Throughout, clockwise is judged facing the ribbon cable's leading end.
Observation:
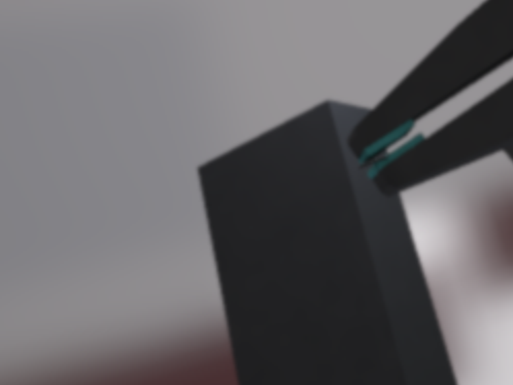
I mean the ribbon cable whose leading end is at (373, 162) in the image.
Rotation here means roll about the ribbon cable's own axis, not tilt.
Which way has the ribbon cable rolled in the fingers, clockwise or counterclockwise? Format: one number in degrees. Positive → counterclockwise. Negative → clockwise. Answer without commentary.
-19
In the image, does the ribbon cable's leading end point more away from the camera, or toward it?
Toward
